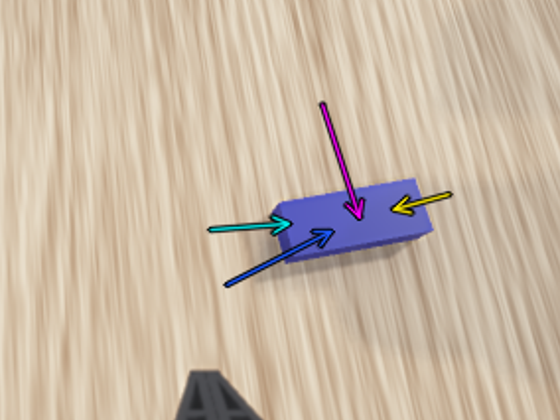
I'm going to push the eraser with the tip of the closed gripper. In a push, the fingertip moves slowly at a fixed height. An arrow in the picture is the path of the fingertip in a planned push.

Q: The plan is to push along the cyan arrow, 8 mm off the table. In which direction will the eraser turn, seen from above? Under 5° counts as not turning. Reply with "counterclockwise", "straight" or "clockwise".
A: straight
